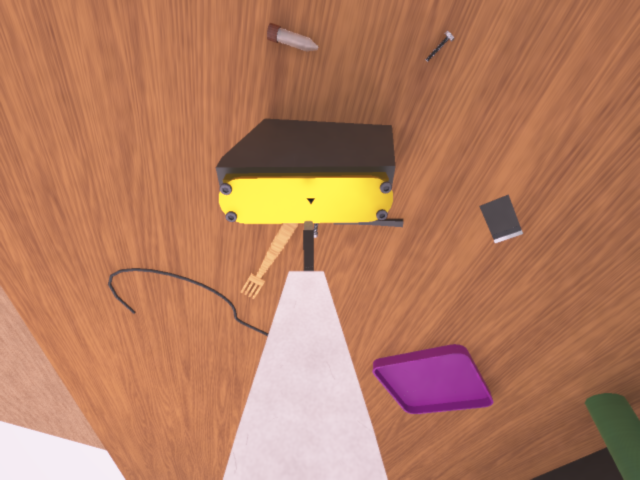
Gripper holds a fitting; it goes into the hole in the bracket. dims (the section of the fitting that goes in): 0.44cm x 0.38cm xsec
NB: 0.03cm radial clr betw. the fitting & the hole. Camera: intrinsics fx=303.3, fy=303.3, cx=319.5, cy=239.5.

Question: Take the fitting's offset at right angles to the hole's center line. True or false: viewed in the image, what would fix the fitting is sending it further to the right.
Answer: True
